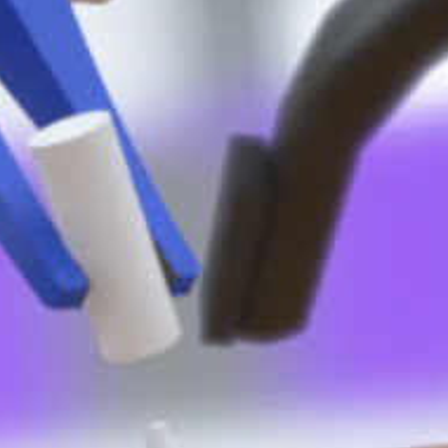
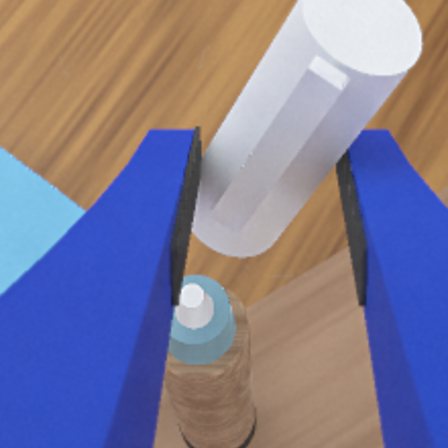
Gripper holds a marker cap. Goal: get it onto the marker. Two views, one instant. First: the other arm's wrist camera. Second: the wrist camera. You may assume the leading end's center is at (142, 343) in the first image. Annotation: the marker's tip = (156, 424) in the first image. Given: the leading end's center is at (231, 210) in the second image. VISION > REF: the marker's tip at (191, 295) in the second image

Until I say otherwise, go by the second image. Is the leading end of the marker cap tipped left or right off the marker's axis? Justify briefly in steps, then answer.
Leading end at (231, 210)
30 mm back along its center line: (310, 96)
If it were straight, that would be at (224, 125)
The difference has a component of 91.7 px right
At about 7.73 px/mm, that's 91.7 / 7.73 = 11.9 mm
Its top leans asin(11.9 / 30) = 23° that way, so its leading end points left
Answer: left
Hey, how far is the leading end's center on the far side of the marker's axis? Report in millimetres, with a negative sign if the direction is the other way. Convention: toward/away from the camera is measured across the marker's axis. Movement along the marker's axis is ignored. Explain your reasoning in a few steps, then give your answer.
The second image: leading end at (231, 210), marker at (191, 295)
The first image: leading end at (142, 343), marker at (156, 424)
Let g be the gap along the axis, d the offset away from the second image's camera, and s the offset to the right in the second image
s ≈ 8.0 mm
In the second image it looks 11.0 mm out along the axis: 0.3 g + 0.95 d - 0.07 s = 11.0
In the first image it looks 16.5 mm out along the axis: 0.99 g - 0.08 d - 0.08 s = 16.5
Solving: g = 17.8 mm, d = 6.5 mm
Answer: 6.5
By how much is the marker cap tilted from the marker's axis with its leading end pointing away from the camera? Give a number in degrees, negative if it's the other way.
-8
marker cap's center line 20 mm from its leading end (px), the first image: (111, 253)
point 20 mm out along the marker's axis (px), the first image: (146, 329)
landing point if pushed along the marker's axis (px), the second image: (235, 249)
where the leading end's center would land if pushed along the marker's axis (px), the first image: (151, 430)
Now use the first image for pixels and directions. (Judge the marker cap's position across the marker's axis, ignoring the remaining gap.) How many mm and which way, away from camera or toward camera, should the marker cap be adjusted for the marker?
10.3 mm away from the camera.
